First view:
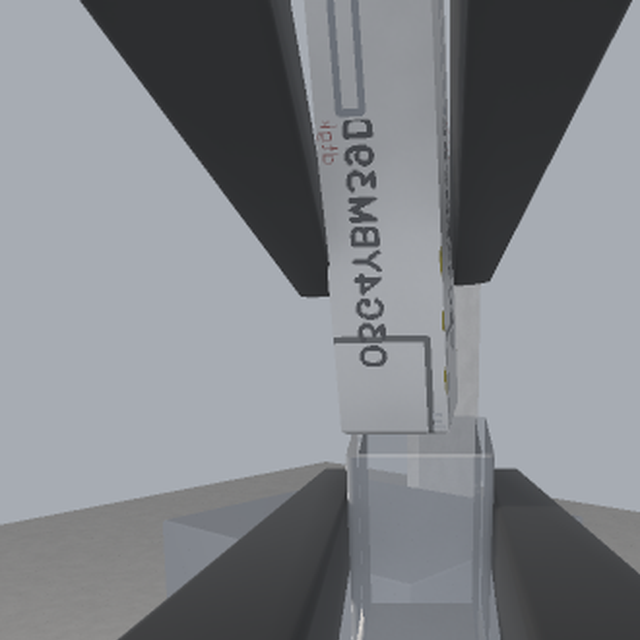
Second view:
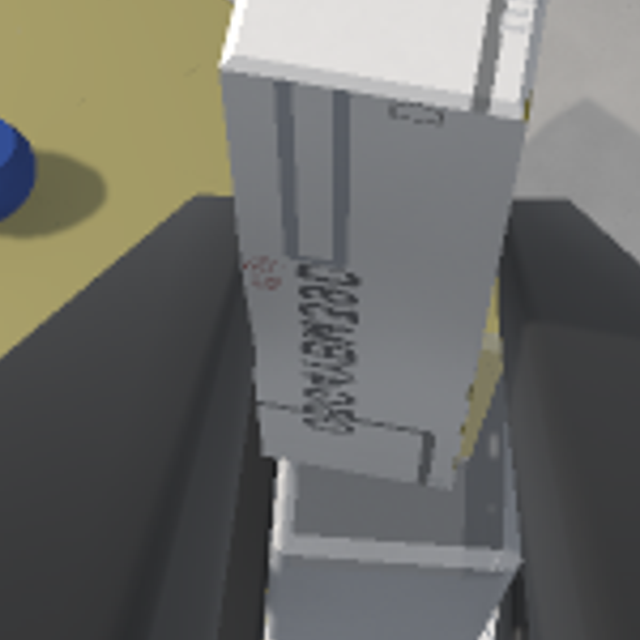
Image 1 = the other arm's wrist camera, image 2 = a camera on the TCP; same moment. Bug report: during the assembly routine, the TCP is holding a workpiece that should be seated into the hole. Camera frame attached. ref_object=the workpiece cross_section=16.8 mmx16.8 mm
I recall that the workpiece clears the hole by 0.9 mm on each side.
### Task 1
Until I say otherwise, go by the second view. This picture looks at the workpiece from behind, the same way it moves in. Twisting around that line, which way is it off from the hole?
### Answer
Clockwise.

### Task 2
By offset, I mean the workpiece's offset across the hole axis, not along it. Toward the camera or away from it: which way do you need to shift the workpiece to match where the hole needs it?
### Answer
Toward

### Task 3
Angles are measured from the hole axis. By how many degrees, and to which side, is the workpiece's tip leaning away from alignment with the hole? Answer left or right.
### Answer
3 degrees, right

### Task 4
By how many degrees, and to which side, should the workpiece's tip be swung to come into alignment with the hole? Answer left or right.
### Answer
3 degrees, left

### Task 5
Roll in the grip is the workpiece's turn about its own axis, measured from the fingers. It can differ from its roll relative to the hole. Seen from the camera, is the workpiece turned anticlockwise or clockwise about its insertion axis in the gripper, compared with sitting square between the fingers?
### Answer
Clockwise

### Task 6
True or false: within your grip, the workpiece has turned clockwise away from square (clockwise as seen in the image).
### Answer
True

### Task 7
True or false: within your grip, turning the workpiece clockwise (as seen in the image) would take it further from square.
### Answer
True

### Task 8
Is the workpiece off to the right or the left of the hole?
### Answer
It's off to the left.

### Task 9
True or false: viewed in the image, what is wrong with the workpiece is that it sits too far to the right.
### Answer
False
